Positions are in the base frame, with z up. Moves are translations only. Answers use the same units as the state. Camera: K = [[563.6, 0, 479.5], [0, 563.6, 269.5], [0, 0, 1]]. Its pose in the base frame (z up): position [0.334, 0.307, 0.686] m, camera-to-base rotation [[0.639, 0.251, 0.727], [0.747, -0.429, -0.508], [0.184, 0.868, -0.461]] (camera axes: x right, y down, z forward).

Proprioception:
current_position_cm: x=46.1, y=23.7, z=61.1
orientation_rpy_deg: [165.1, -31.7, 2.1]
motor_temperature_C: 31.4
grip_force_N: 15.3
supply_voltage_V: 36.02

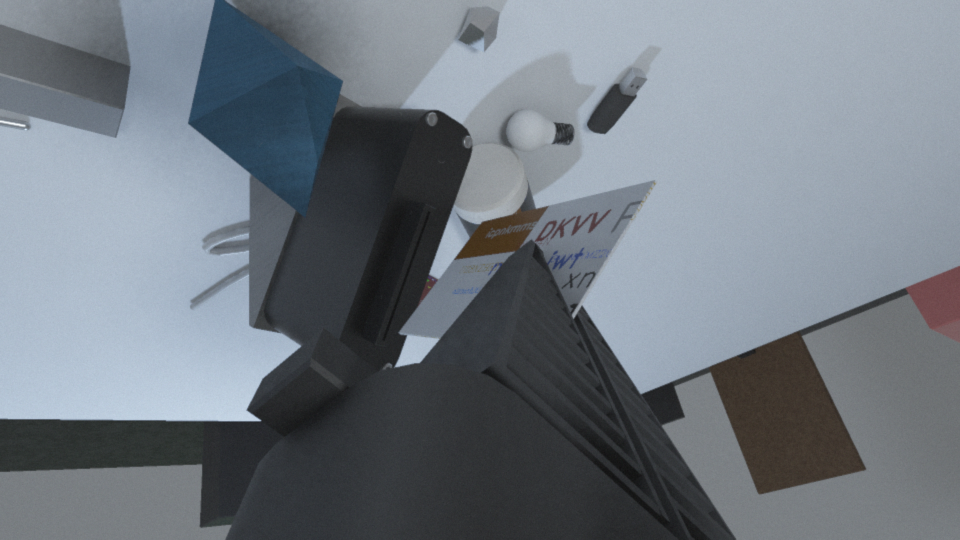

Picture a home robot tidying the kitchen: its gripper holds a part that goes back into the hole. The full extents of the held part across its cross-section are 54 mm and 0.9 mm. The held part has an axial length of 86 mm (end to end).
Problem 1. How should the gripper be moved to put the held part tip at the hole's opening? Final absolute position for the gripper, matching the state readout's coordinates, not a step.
x=46.3, y=21.7, z=60.1
